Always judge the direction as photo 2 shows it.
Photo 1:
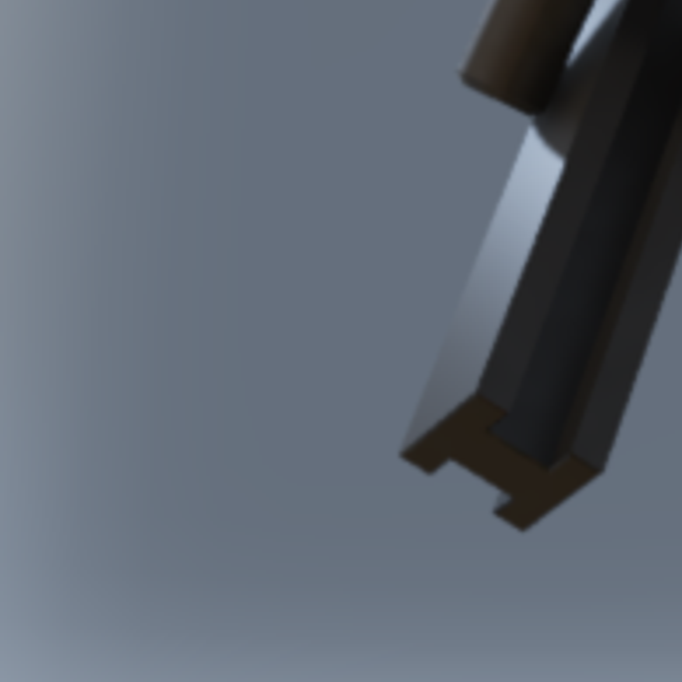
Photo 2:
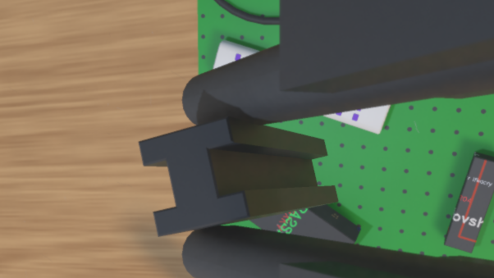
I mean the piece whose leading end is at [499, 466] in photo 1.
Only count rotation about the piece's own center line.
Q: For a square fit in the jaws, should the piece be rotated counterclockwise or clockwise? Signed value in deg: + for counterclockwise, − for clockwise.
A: -13
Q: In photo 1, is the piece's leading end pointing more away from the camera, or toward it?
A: toward
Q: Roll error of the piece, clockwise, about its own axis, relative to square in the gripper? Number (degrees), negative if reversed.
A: -13
